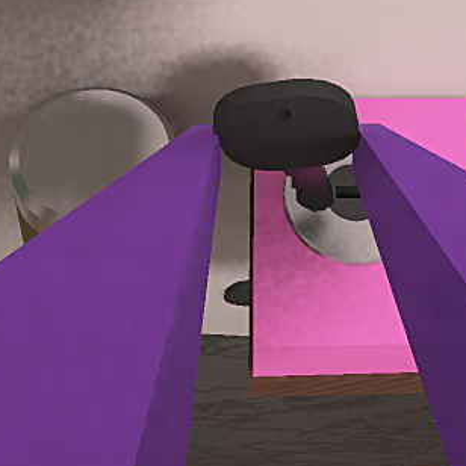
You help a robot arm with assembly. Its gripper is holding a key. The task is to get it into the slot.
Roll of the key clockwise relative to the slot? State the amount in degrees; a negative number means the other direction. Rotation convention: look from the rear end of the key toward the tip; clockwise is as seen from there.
0.0

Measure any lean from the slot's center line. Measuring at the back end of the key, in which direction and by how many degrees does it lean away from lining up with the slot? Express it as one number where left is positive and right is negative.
+13.2°

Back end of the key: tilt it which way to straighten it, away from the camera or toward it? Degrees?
Away from the camera, 3.7°

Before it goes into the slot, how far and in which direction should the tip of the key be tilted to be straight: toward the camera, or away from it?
3.7° toward the camera

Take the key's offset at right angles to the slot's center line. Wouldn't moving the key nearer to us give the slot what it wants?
No
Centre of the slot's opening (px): (354, 191)
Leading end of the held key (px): (318, 206)
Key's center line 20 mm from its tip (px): (301, 162)
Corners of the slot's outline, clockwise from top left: (335, 185), (371, 185), (373, 197), (336, 198)
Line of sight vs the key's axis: 25.2°
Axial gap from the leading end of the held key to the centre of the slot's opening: 3.0 mm
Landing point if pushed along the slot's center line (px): (317, 211)
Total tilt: 13.7°
